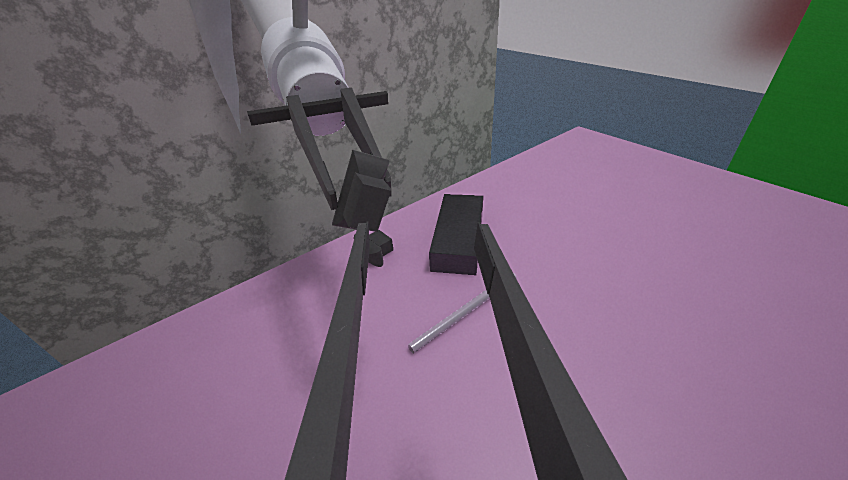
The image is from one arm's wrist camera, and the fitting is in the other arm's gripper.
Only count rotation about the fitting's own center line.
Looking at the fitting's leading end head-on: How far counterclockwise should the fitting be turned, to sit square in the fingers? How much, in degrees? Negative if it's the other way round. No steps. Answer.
26
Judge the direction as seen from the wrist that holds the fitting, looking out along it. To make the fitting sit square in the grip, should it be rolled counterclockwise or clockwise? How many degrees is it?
clockwise, 26°
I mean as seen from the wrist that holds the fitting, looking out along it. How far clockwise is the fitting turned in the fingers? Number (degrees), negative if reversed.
-26
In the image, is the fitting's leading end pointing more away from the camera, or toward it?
toward
